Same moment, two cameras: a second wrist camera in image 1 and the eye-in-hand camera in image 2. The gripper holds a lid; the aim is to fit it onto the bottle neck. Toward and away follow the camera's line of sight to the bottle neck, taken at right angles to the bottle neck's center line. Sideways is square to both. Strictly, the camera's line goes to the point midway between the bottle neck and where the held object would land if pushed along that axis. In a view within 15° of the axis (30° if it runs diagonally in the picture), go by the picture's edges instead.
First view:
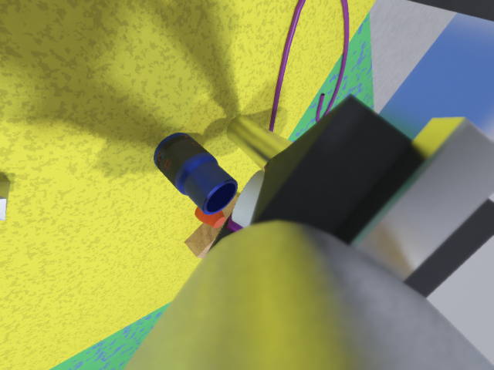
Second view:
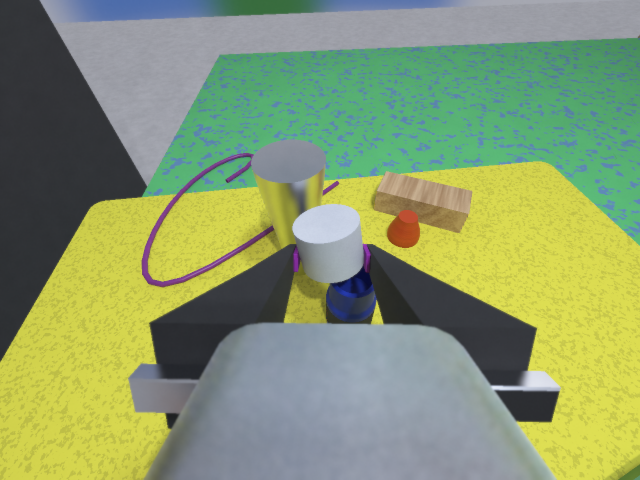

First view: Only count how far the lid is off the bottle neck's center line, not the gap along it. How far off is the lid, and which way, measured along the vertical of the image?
12 mm toward the top
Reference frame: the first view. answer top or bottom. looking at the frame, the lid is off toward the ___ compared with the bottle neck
top
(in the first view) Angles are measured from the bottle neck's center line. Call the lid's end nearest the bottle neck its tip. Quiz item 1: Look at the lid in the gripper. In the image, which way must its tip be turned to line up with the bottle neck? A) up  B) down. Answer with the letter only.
A
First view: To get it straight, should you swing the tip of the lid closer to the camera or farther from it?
farther
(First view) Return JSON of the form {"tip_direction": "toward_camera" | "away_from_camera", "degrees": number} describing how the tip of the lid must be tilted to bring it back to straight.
{"tip_direction": "away_from_camera", "degrees": 8}
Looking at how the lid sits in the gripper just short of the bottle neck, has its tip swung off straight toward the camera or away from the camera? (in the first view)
Its tip has swung 8° toward the camera.
